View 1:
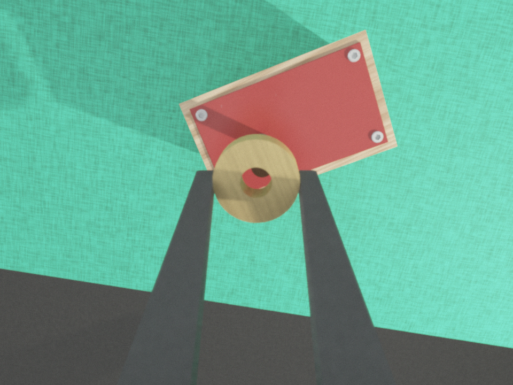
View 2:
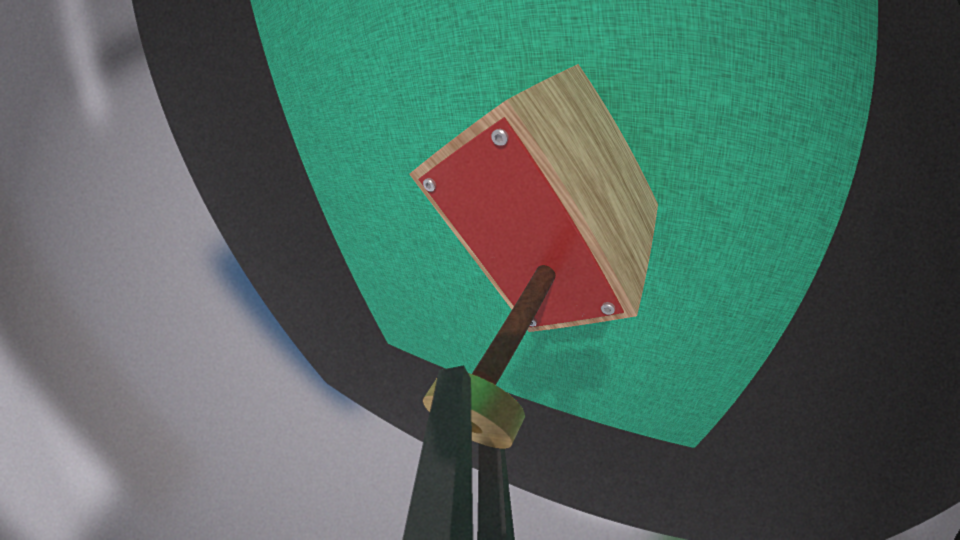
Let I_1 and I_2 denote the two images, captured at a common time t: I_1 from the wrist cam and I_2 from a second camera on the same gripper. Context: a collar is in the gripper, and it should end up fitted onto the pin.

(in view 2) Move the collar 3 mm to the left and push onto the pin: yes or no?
No. Tilt the collar's back end 2 deg to the left, pivoting on its leading end. Then make that move, and push it straight on.

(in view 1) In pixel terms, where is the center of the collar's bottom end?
(256,174)

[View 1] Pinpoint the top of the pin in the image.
(262,166)

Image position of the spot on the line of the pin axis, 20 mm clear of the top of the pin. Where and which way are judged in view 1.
(262,179)

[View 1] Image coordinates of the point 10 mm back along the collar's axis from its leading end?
(256,182)

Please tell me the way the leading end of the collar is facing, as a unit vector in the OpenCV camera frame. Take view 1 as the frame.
[0.03, -0.33, 0.94]

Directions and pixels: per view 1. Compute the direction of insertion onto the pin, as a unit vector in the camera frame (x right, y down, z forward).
[0.01, -0.30, 0.95]

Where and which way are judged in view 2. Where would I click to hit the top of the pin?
(483,379)

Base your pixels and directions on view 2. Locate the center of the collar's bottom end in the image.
(480,398)

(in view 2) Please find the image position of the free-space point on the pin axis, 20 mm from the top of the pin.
(455,424)

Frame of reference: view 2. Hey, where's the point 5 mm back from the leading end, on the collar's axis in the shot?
(474,410)

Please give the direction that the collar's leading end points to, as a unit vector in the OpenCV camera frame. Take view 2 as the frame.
[0.45, -0.63, 0.63]

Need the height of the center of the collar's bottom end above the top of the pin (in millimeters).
7

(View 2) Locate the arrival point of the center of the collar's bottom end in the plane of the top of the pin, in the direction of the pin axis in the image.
(489,383)

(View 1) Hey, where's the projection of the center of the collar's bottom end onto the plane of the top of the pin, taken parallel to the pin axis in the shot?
(257,170)

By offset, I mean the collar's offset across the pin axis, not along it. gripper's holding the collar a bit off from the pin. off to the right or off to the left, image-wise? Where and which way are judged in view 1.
to the left

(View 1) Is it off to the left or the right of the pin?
left

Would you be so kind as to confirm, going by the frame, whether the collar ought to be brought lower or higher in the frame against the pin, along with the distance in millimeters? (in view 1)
Higher, 2 mm

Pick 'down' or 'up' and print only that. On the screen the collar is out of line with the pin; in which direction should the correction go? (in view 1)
up

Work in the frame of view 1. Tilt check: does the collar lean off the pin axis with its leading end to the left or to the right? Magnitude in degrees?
1 deg right

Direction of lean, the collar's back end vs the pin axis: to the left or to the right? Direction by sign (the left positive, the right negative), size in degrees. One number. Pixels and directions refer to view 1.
1
